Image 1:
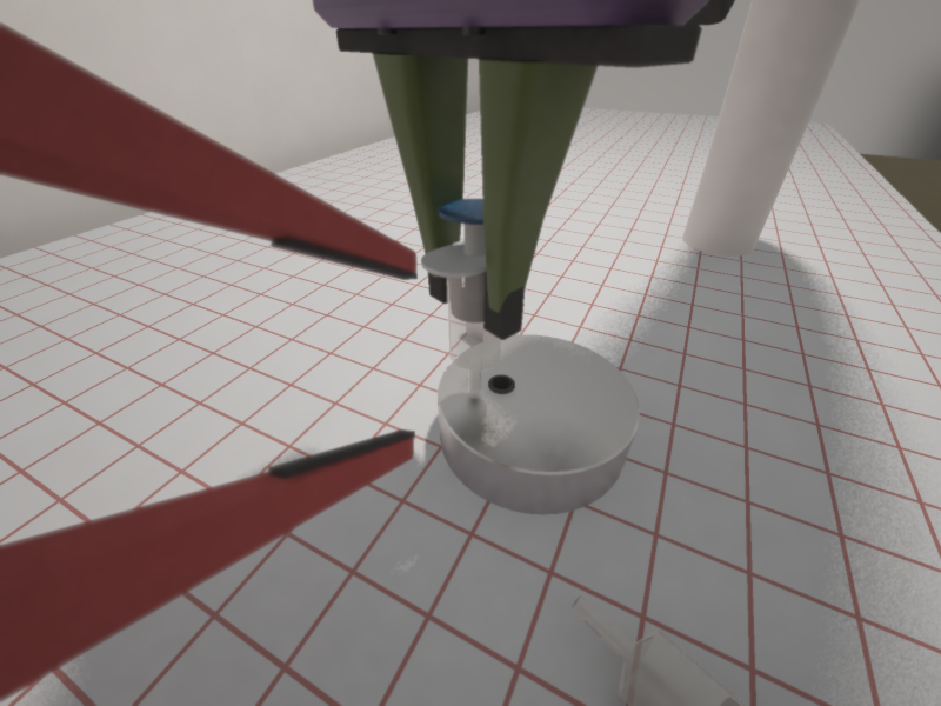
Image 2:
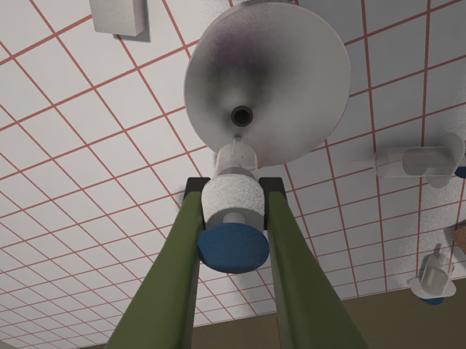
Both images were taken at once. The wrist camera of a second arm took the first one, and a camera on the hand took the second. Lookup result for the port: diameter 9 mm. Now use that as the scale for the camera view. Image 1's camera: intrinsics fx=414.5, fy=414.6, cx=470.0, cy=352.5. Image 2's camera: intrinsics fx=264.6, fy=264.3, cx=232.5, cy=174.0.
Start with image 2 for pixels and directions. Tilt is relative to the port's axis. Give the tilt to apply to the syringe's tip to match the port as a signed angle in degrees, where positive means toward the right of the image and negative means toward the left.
-2.0°

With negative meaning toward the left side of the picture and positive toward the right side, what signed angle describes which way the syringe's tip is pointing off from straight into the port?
+2.0°

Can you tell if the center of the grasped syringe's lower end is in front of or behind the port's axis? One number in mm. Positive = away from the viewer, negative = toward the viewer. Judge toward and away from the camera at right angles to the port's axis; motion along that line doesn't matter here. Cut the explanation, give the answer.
14.7

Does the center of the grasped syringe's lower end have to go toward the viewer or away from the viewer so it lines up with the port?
toward

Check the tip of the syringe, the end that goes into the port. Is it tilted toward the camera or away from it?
Away from it

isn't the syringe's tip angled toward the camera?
no

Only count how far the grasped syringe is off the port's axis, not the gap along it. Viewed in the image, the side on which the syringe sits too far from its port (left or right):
Left

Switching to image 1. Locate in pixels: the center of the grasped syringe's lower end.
(474, 394)

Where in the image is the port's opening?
(501, 382)

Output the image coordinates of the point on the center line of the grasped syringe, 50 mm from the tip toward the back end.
(475, 292)

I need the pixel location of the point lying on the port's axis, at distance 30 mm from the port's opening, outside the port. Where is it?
(505, 328)

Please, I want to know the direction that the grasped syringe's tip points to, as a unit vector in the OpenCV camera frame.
[0.00, 0.82, 0.57]

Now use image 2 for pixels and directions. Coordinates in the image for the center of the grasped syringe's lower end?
(237, 140)

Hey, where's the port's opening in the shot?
(242, 117)

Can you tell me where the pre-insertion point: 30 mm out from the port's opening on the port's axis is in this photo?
(243, 144)

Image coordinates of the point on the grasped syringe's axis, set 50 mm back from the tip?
(235, 194)

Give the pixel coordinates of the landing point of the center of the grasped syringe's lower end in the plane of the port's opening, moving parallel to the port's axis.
(237, 140)

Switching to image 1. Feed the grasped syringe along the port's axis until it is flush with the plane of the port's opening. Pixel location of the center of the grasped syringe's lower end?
(474, 395)

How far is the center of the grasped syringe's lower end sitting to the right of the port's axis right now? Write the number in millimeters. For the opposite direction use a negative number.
-12.0
